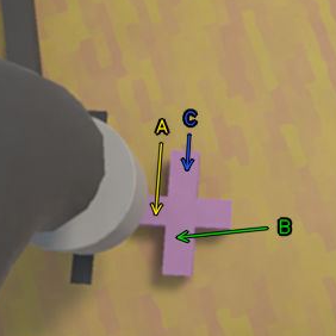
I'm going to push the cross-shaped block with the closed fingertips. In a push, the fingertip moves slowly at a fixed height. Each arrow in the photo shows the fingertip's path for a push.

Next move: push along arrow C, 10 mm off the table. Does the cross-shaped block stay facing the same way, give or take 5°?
Yes
